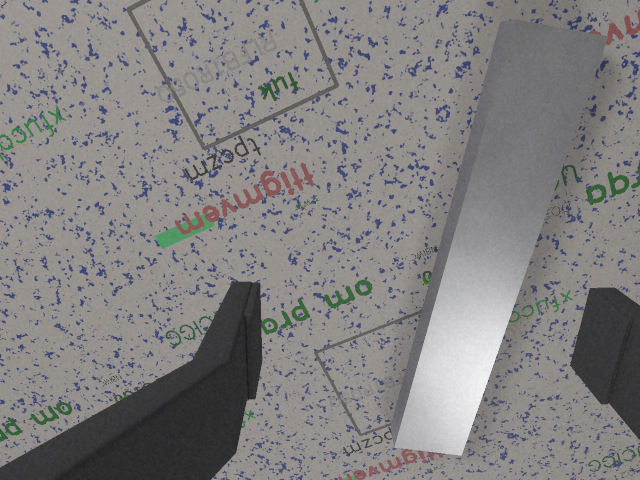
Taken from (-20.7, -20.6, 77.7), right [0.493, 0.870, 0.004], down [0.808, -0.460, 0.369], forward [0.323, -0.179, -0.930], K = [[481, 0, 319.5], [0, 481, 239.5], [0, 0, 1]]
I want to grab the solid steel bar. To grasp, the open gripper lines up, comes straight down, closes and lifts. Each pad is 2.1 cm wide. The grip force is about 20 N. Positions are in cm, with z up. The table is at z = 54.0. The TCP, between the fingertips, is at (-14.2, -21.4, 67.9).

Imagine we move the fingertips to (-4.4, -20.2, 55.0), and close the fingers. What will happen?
It swings in the fingers, since they grip too far from its center of mass.

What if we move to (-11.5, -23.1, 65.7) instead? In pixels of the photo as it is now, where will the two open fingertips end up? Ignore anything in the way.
(270, 374) and (518, 378)

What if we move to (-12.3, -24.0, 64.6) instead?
(238, 347) and (470, 350)

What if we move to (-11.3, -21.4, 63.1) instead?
(321, 312) and (535, 316)

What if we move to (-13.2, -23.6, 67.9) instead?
(211, 389) and (510, 393)

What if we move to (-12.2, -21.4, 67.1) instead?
(306, 364) and (587, 368)

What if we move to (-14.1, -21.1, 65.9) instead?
(283, 279) and (556, 284)

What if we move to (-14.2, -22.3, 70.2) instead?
(214, 405) and (597, 410)
